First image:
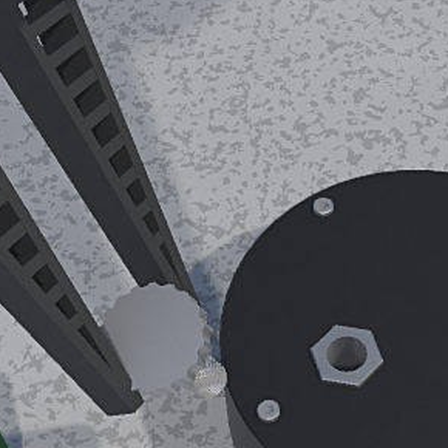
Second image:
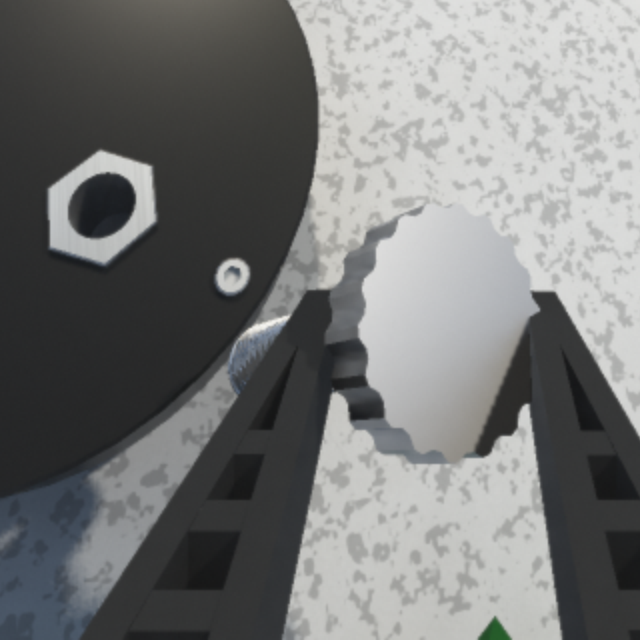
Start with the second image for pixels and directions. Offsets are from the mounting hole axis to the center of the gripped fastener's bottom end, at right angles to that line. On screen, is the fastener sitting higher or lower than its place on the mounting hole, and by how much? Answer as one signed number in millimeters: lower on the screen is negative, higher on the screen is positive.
-27.8 mm
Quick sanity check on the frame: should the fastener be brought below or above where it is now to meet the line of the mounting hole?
Above
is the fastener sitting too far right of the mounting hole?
yes
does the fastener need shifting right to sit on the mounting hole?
no
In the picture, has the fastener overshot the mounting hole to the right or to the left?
It has overshot to the right.
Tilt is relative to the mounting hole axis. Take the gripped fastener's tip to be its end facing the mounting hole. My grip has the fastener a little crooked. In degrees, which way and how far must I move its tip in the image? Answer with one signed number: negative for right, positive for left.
-21.4°
